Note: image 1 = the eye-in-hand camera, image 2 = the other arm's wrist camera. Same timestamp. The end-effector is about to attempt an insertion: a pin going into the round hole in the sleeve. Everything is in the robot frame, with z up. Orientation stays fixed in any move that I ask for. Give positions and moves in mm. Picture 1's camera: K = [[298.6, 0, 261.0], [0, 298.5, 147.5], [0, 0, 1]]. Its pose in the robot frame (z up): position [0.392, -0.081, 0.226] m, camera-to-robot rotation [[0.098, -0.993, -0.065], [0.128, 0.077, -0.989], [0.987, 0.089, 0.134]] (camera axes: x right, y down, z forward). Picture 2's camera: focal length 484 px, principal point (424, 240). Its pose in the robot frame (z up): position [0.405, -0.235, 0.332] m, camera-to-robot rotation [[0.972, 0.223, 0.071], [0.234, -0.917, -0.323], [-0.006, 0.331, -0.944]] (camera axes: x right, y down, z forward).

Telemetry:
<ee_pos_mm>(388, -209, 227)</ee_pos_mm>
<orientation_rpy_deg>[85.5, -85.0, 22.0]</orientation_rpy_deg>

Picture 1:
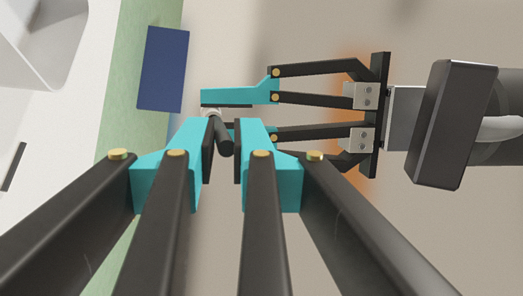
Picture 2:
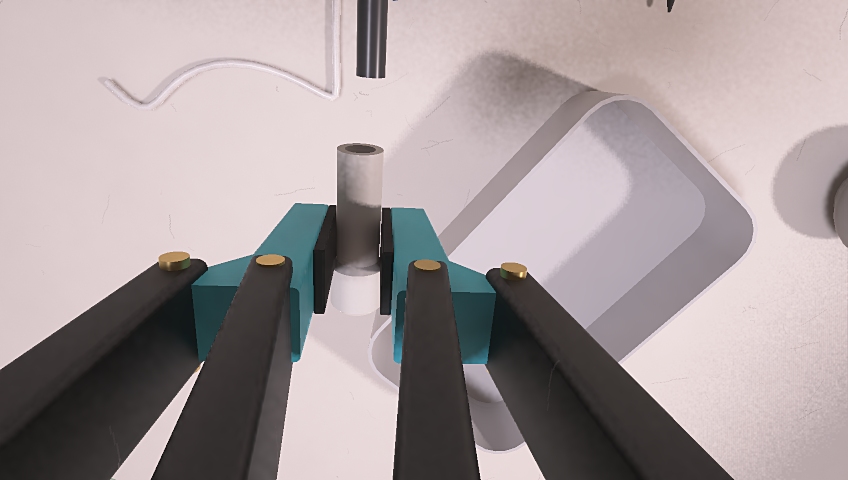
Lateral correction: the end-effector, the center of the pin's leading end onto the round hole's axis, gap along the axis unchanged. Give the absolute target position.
(386, -209, 227)
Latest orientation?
[85.5, -85.0, 22.0]
